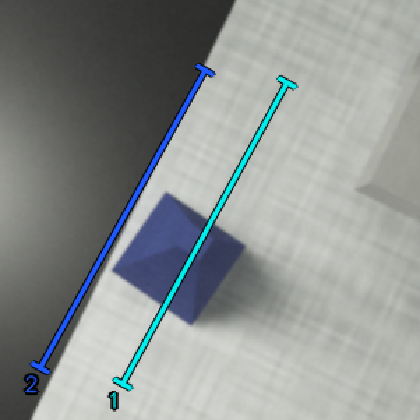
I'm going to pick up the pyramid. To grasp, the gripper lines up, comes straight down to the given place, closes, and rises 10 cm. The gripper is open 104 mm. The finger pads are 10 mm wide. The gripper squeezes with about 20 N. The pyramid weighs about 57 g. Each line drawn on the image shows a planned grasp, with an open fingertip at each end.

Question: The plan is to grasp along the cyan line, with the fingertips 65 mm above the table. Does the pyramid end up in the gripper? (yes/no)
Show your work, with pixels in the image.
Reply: Open fingertips: [122, 383] and [287, 82]
Way in: clear.
The fingers overlap it by 29 mm from their tips.
Width at the pads: 18 mm
Once gripped, the pads press on it about 10° from head-on.
Weight: about 57 g
Center of mass: [181, 255], 2 mm horizontally from the middle of where it's gripped
The pads can hold that.
Answer: yes
